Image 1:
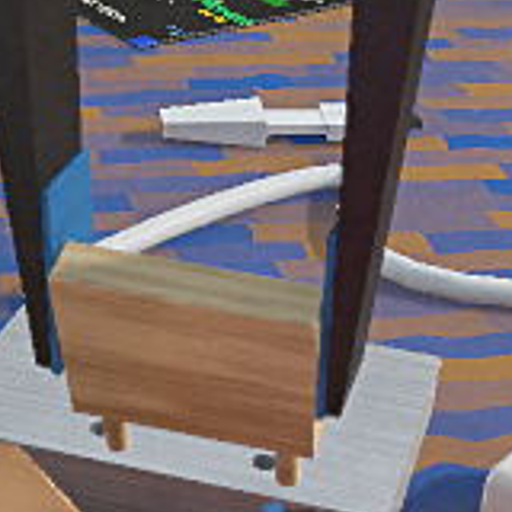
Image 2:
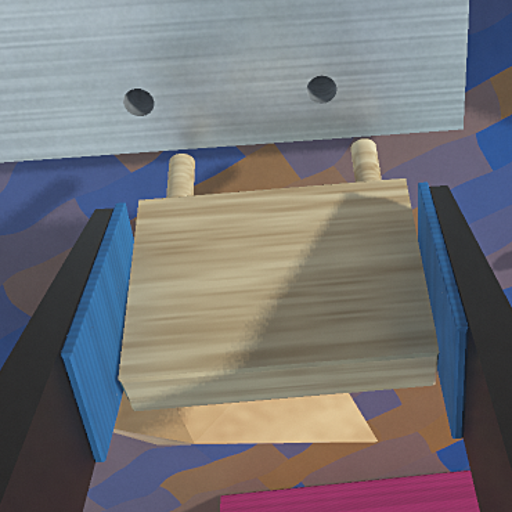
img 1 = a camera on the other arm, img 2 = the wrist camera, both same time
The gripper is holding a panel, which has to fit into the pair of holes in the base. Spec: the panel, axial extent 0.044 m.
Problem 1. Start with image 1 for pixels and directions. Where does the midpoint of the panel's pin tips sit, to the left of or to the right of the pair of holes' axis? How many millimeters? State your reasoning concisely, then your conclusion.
Leading end at (202, 461), pair of holes at (183, 445)
Gap along the axis ≈ 4.1 mm
Pushed straight in, it lands at (201, 480)
Its miss has a component of 19.7 px to the right
Scale that way ≈ 5.59 px/mm
Offset = 19.7 / 5.59 = 3.5 mm
Answer: right, 3.5 mm
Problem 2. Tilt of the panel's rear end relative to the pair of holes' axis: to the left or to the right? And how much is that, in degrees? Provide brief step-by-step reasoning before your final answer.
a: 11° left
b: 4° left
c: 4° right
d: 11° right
Leading end at (202, 461)
30 mm back along its center line: (192, 343)
If it were straight, that would be at (208, 311)
The difference has a component of 14.5 px to the left
At about 6.29 px/mm, that's 14.5 / 6.29 = 2.3 mm
Its rear end leans asin(2.3 / 30) = 4° that way, so its leading end points to the right
Answer: b
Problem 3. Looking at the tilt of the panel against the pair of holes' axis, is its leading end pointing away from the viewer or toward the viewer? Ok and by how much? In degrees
away, 16°
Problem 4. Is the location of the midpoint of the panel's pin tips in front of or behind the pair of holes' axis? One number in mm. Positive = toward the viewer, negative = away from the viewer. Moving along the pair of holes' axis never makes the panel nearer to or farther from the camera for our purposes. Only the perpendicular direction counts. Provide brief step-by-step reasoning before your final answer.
Image 1: leading end at (202, 461), pair of holes at (183, 445)
Image 2: leading end at (272, 152), pair of holes at (230, 96)
Let g be the gap along the axis, d the offset away from image 1's camera, and s the offset to the right in image 1
s ≈ 3.5 mm
In image 1 it looks -2.8 mm out along the axis: 0.81 g + 0.58 d = -2.8
In image 2 it looks 8.6 mm out along the axis: 0.41 g - 0.8 d - 0.43 s = 8.6
Solving: g = 4.1 mm, d = -10.5 mm
Answer: 10.5
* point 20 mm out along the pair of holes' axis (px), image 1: (185, 351)
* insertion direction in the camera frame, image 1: [-0.06, 0.79, 0.62]
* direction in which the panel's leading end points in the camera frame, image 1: [0.01, 0.59, 0.81]
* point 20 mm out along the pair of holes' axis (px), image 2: (224, 152)
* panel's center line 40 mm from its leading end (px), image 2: (281, 360)
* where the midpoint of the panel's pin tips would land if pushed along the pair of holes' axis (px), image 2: (272, 141)
